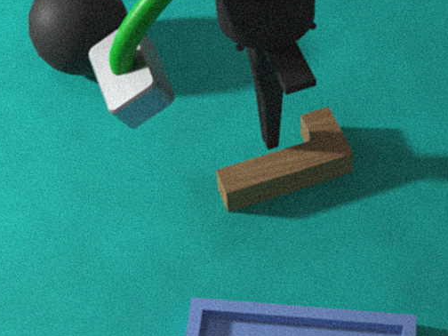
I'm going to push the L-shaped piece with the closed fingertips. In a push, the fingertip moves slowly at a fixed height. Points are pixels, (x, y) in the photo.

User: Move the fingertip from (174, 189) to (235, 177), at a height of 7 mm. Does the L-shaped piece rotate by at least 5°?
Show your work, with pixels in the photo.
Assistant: In the photo, it goes mostly right.
The center of mass is at (292, 163).
The push's line passes through the center of mass.
Pushing right, through the center of mass, slides it with almost no turn.
Answer: No.
